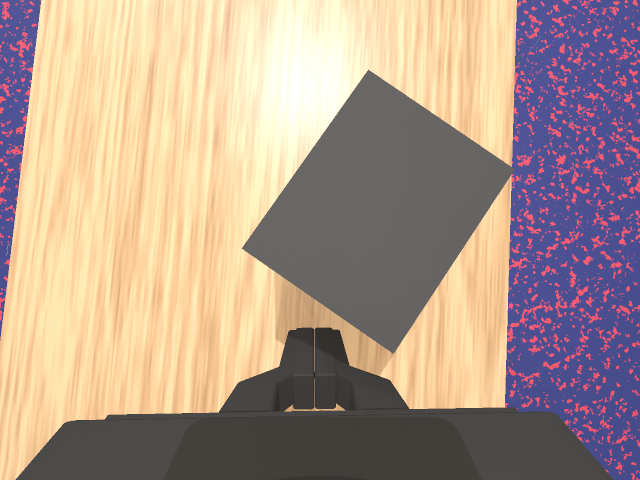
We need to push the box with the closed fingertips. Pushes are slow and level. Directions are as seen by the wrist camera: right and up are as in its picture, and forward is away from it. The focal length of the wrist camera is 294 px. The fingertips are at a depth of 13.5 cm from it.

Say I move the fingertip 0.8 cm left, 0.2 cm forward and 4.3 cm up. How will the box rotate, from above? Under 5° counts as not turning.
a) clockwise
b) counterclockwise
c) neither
a

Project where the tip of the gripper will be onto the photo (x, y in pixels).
[296, 250]

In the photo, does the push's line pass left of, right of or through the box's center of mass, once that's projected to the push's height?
Left of it
